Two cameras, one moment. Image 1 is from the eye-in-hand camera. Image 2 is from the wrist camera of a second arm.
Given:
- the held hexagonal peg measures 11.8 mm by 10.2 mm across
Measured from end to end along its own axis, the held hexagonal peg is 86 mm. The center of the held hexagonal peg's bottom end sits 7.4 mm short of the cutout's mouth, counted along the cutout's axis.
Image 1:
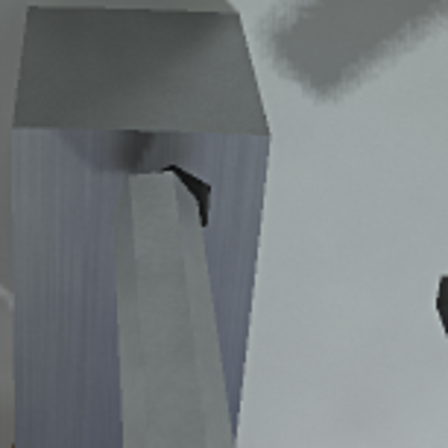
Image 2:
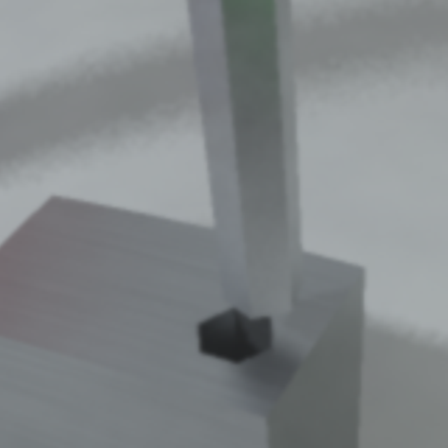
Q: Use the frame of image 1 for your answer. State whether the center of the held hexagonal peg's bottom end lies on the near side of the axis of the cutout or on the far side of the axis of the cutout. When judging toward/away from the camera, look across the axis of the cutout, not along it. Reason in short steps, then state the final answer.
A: Image 1: leading end at (155, 205), cutout at (170, 204)
Image 2: leading end at (263, 292), cutout at (235, 334)
Let g be the gap along the axis, d the offset away from image 1's camera, and s the offset to the right in image 1
s ≈ -2.2 mm
In image 1 it looks 0.0 mm out along the axis: 0.48 g + 0.88 d + 0.01 s = 0.0
In image 2 it looks 5.7 mm out along the axis: 0.74 g + 0.27 d - 0.62 s = 5.7
Solving: g = 7.3 mm, d = -4.0 mm
=> Near side

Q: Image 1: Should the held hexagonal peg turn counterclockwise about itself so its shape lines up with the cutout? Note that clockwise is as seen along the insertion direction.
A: Yes

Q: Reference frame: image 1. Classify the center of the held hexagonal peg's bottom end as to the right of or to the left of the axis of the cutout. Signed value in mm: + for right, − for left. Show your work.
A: Leading end at (155, 205), cutout at (170, 204)
Gap along the axis ≈ 7.4 mm
Pushed straight in, it lands at (153, 180)
Its miss has a component of 15.1 px left
Scale that way ≈ 6.98 px/mm
Offset = 15.1 / 6.98 = 2.2 mm
=> -2.2

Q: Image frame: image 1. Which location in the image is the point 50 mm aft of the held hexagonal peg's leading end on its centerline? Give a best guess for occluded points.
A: (177, 432)

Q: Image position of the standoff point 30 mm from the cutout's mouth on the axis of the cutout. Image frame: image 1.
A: (181, 319)

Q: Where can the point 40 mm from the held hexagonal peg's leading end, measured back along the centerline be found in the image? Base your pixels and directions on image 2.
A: (242, 41)

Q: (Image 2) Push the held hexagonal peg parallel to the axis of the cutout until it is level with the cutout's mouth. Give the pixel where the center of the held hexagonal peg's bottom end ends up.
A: (266, 330)
